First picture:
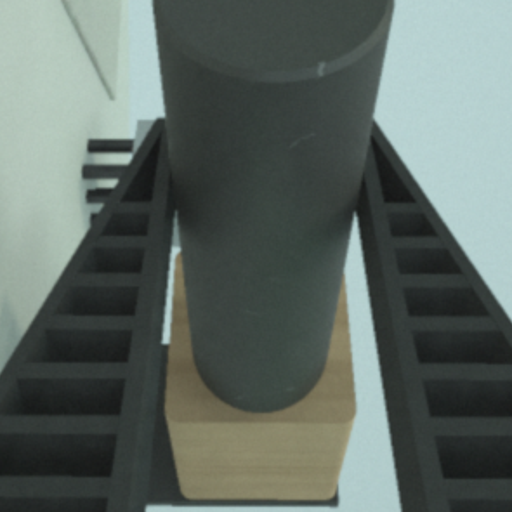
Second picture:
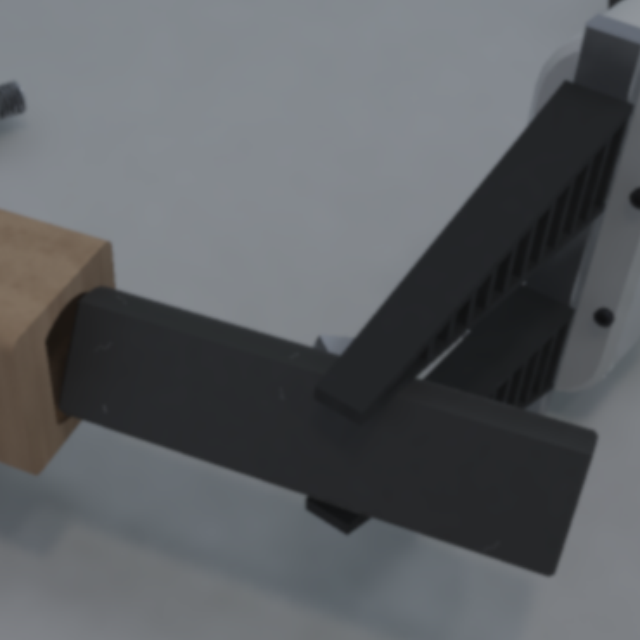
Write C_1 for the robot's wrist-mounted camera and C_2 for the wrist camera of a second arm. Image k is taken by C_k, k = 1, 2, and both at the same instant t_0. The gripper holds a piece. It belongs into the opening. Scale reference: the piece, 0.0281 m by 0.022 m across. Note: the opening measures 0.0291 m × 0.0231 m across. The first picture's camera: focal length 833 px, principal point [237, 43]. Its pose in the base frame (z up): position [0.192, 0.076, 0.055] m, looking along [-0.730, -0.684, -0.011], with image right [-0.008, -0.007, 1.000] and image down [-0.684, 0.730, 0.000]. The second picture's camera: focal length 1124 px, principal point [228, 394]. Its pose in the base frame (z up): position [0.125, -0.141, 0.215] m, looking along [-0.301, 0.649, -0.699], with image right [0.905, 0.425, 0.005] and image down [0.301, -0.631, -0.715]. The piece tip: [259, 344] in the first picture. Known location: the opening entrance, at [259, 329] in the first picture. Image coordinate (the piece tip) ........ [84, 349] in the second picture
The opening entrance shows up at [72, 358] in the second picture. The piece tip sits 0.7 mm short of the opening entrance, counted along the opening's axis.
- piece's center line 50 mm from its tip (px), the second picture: [307, 420]
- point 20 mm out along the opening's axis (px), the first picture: [261, 284]
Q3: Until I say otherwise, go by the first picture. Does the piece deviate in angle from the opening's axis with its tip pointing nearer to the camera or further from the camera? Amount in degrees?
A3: further, 1°
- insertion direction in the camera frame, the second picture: [-0.91, -0.30, 0.30]
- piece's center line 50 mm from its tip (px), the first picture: [264, 218]
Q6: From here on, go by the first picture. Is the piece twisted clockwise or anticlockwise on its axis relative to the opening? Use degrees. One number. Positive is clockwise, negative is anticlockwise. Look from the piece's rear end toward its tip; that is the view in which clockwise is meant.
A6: 32
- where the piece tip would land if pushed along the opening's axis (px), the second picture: [81, 348]
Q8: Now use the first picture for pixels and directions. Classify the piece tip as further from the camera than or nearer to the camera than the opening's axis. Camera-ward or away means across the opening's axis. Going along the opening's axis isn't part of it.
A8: nearer
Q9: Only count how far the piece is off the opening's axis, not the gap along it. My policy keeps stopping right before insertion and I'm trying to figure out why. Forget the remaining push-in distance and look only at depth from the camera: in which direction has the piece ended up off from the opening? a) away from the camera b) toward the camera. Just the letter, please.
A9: b
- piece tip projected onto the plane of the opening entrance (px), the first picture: [259, 345]
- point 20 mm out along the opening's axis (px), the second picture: [158, 387]
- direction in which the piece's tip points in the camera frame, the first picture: [0.00, 0.67, 0.74]
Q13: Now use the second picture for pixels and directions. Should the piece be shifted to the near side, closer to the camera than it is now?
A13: Yes
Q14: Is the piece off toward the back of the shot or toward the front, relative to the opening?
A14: Toward the back
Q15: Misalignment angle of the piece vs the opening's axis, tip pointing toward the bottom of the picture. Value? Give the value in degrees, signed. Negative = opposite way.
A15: 1
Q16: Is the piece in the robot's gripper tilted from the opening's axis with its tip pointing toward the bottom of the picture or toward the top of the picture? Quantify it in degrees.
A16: down, 1°
